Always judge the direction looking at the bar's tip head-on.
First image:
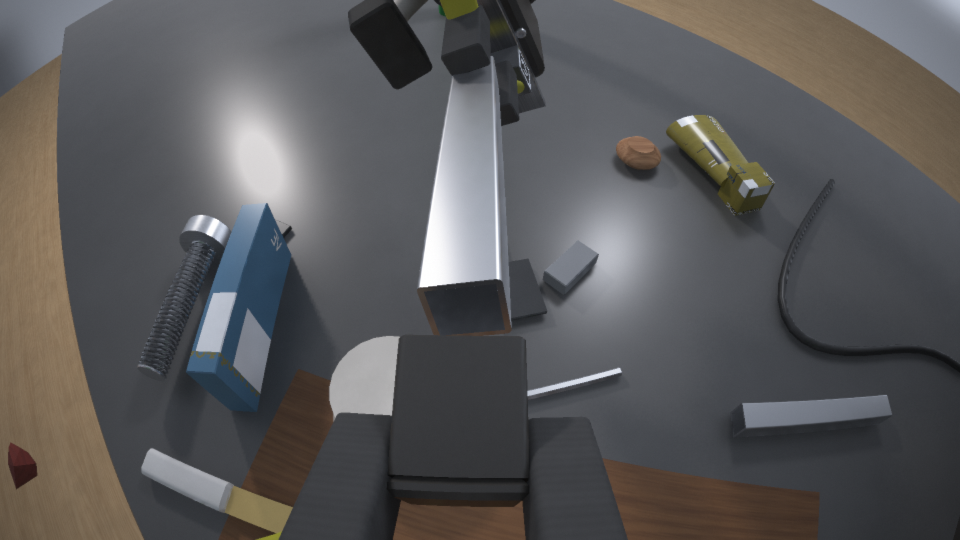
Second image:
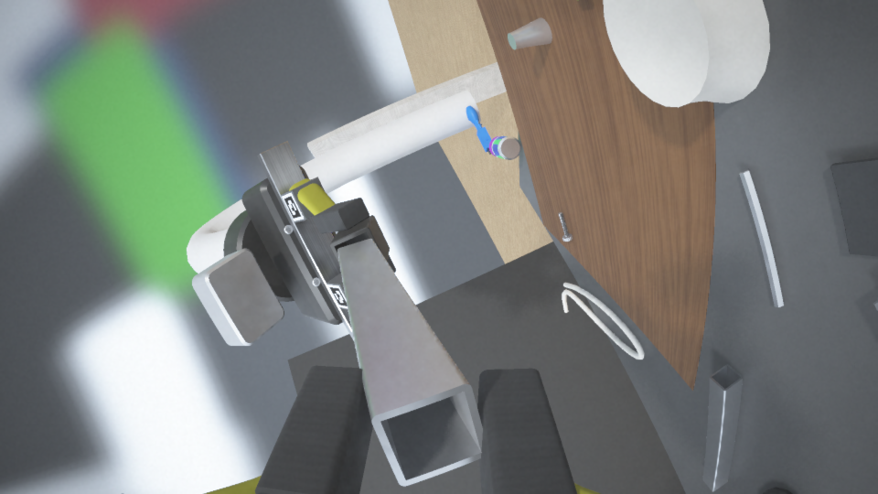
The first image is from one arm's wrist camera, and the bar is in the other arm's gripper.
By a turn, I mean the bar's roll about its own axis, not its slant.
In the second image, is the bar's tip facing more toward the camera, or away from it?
away
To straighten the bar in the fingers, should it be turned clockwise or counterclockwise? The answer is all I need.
counterclockwise
